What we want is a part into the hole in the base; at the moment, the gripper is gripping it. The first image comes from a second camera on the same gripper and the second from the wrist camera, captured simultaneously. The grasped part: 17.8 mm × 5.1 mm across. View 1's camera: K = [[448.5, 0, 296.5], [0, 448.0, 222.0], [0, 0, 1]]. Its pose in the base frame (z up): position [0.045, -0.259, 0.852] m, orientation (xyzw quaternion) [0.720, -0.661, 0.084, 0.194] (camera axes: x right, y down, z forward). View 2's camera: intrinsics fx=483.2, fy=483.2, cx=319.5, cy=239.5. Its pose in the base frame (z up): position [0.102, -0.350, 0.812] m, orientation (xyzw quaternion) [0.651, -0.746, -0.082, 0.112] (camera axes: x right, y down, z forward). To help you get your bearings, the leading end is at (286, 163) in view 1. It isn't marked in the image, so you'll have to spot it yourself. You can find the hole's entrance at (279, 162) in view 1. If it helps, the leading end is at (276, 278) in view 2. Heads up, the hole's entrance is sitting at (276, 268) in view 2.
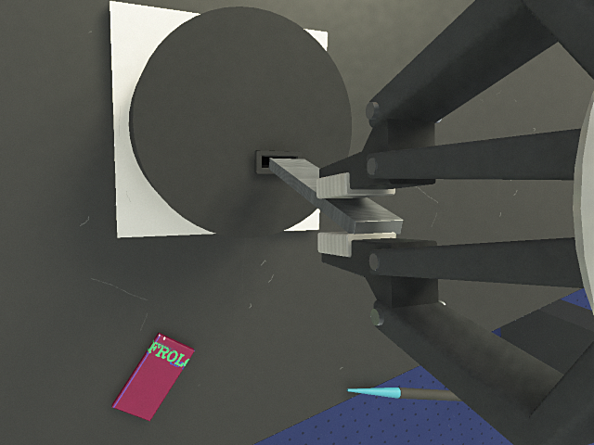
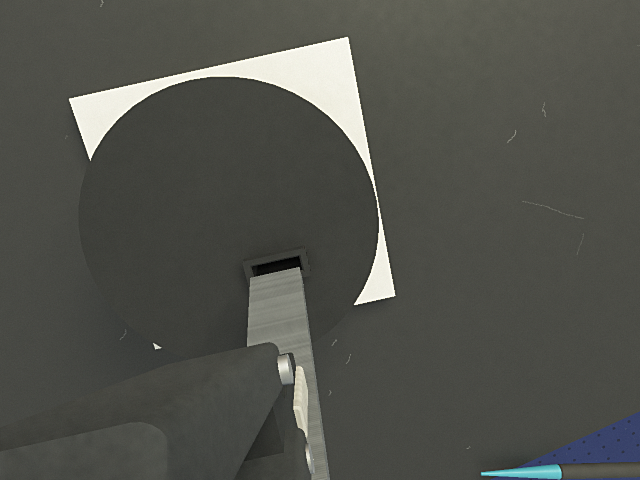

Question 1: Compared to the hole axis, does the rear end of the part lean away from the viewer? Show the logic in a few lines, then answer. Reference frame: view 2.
If it were straight, the part would be seen about 20° from end-on
It's seen about 31° from end-on
Its rear end leans 31 - 20 = 11° away from the viewer, so its leading end points toward the viewer
Answer: yes
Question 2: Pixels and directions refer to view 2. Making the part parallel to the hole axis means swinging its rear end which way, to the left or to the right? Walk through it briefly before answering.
Leading end at (276, 278)
30 mm back along its center line: (278, 329)
If it were straight, that would be at (273, 313)
The difference has a component of 6.2 px to the right
At about 3.37 px/mm, that's 6.2 / 3.37 = 1.8 mm
Its rear end leans asin(1.8 / 30) = 3° that way, so its leading end points to the left
Answer: left
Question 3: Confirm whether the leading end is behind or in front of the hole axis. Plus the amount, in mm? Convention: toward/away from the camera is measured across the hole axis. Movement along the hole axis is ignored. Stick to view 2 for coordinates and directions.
0.1 mm behind
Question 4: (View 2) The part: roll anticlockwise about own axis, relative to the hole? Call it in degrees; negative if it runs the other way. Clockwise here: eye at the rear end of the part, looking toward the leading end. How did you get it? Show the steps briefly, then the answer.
Across its leading end, its midline runs from (252, 283) to (300, 272)
Matched to the hole, that would run from (252, 283) to (300, 272)
So it's rolled about 0°
Answer: 0
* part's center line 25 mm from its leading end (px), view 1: (306, 177)
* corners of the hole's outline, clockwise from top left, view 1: (262, 156), (296, 157), (296, 168), (261, 167)
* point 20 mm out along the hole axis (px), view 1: (294, 164)
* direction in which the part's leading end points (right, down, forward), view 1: [-0.37, -0.36, 0.86]
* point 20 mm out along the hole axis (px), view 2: (275, 288)
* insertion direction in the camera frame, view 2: [-0.06, -0.27, 0.96]
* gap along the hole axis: 9.8 mm
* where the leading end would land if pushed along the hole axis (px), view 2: (277, 269)
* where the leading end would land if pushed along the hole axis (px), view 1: (279, 162)
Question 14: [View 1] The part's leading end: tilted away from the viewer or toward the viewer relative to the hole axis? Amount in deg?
1° toward
